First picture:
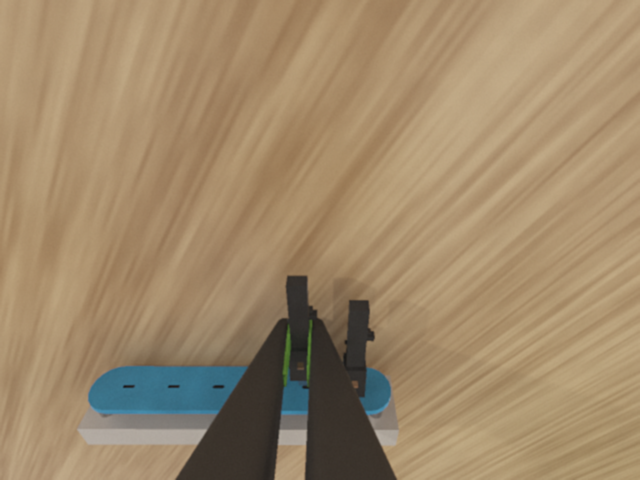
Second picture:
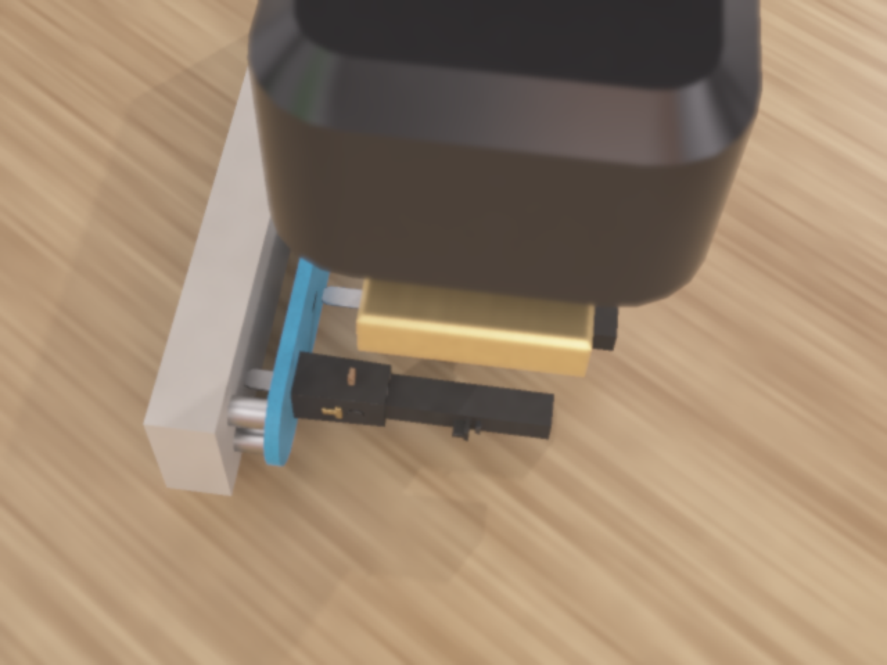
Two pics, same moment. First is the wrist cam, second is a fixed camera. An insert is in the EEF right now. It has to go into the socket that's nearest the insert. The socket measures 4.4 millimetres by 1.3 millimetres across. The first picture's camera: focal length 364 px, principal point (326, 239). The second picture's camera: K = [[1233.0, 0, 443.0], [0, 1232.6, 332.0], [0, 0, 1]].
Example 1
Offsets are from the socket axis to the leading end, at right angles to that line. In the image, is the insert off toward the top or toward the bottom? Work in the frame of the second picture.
Top
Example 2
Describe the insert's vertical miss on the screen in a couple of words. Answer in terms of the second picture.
Too far up
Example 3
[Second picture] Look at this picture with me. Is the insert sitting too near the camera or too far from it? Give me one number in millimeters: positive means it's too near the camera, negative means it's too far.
-1.1 mm
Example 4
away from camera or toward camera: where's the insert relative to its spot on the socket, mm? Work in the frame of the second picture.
away from camera, 1.1 mm
